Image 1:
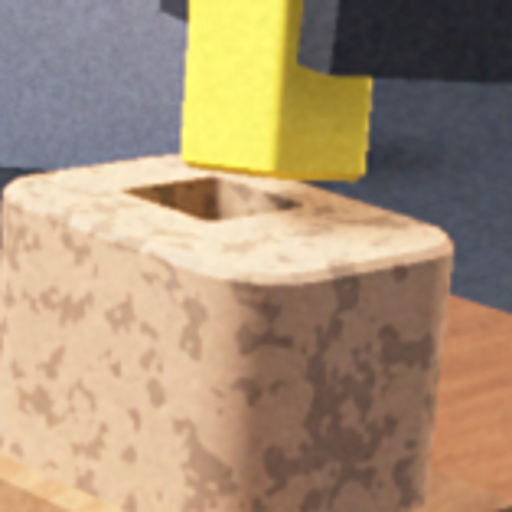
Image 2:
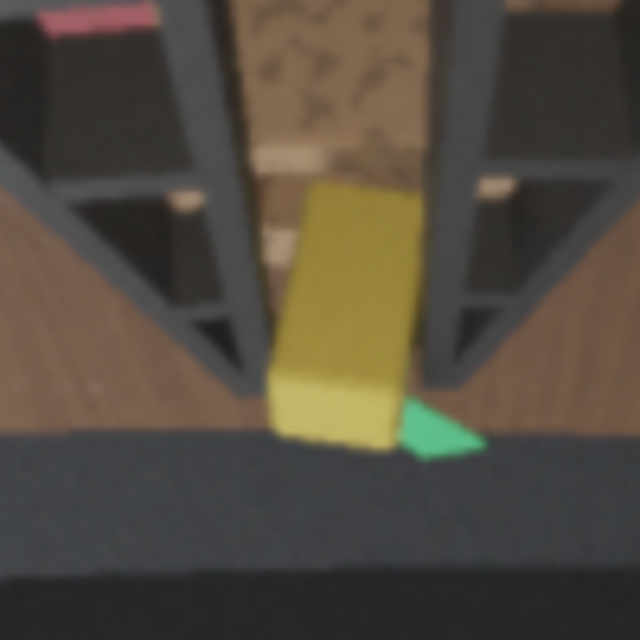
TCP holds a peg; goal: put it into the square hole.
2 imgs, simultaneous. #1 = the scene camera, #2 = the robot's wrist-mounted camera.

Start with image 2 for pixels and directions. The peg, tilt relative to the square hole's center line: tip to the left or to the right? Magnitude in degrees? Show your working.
Tip at [371, 218]
20 mm back along its center line: [344, 357]
If it were straight, that would be at [367, 368]
The difference has a component of 23.3 px to the left
At about 8.65 px/mm, that's 23.3 / 8.65 = 2.7 mm
Its tail end leans asin(2.7 / 20) = 8° that way, so its tip points to the right
Answer: 8 deg right

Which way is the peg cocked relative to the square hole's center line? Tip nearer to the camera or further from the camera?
Further

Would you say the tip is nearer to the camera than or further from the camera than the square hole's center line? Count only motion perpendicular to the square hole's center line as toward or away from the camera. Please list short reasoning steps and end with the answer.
Image 2: tip at [371, 218], square hole at [320, 202]
Image 1: tip at [272, 174], square hole at [212, 198]
Let g be the gap along the axis, d the offset away from image 2's camera, and s the offset to the right in image 2
s ≈ 6.2 mm
In image 2 it looks 1.8 mm out along the axis: 0.88 g + 0.47 d - 0.01 s = 1.8
In image 1 it looks 6.3 mm across the axis (right is positive): -0.74 d + 0.67 s = 6.3
Solving: g = 3.7 mm, d = -2.9 mm
Answer: Nearer
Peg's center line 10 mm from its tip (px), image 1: [279, 79]
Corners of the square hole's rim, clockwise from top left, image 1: [114, 190], [215, 174], [310, 205], [209, 223]
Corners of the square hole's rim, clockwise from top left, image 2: [253, 172], [382, 173], [382, 230], [262, 229]
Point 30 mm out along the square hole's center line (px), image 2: [312, 425]
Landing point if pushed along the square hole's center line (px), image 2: [371, 192]
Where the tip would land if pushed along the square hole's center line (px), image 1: [269, 208]
